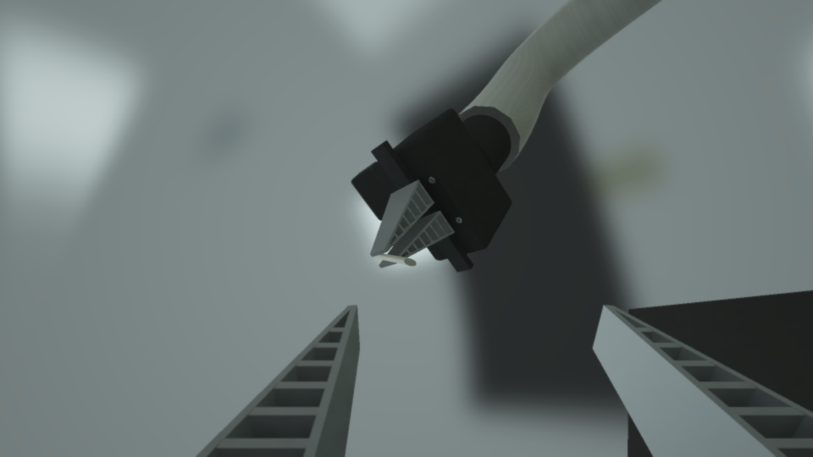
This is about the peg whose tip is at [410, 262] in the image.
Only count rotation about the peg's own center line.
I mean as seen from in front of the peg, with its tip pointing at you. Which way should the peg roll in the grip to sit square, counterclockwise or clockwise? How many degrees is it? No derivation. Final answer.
32.0 degrees clockwise
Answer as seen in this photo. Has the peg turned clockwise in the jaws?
No
